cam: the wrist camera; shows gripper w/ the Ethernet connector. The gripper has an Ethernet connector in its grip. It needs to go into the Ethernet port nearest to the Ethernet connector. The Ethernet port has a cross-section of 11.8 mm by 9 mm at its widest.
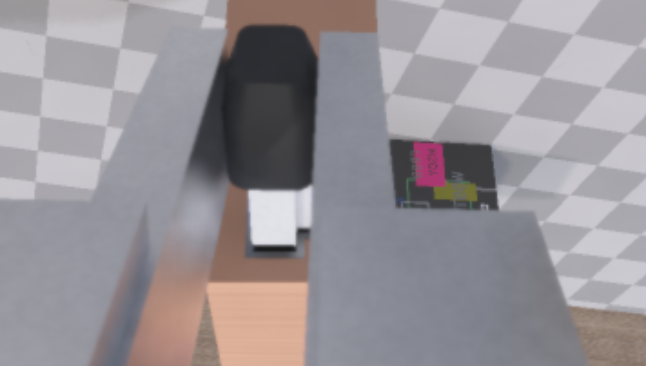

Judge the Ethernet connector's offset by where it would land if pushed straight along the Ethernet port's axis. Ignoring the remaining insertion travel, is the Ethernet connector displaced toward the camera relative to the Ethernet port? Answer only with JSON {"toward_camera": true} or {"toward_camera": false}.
{"toward_camera": true}

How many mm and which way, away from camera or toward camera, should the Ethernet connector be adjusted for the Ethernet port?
0.8 mm away from the camera.

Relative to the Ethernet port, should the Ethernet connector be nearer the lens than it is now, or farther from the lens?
Farther

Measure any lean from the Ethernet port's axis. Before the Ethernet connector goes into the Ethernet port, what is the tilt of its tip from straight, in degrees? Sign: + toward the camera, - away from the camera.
+8°

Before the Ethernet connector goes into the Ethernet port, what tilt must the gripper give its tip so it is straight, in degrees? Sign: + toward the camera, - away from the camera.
-8°

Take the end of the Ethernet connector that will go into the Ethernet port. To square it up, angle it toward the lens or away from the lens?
Away from the lens
